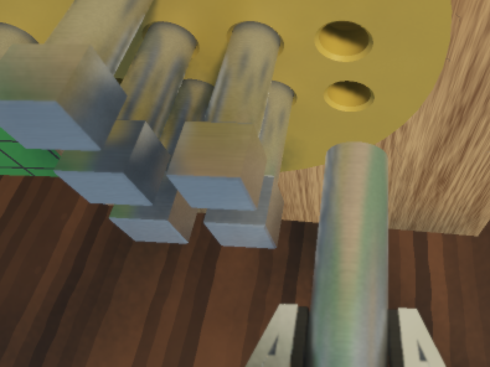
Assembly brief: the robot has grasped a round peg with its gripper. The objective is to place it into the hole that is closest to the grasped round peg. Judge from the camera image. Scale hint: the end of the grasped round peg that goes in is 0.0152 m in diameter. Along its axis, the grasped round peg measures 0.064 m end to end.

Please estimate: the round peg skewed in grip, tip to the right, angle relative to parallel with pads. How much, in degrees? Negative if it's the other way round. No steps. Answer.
2
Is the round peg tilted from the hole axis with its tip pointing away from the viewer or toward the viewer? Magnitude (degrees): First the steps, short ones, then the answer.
If it were straight, the round peg would be seen about 61° from end-on
It's seen about 61° from end-on
Its tail end leans 61 - 61 = 0°
Final answer: 0°
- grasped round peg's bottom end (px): (356, 158)
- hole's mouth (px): (343, 42)
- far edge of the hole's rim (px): (342, 59)
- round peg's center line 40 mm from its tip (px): (346, 348)
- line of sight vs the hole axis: 46°
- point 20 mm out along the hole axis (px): (338, 94)
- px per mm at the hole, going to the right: 3.3
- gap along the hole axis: 40.2 mm
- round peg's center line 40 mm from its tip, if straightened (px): (346, 348)
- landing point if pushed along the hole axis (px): (363, 40)
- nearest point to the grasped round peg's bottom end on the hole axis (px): (332, 158)
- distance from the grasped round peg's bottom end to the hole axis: 6.2 mm
